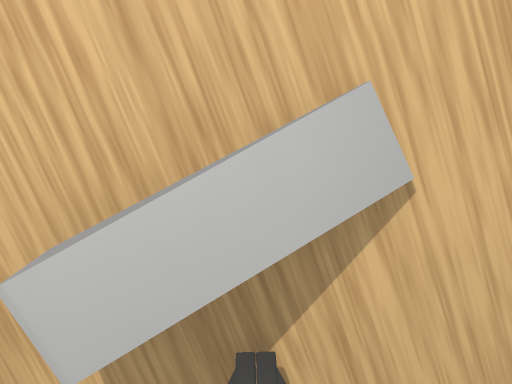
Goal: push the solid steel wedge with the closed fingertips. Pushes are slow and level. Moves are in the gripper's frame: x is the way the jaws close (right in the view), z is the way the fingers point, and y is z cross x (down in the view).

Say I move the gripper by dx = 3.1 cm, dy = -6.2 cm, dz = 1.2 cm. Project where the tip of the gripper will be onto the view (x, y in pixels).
(355, 170)

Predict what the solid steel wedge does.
It slides, and turns counterclockwise by about 15° (seen from above).
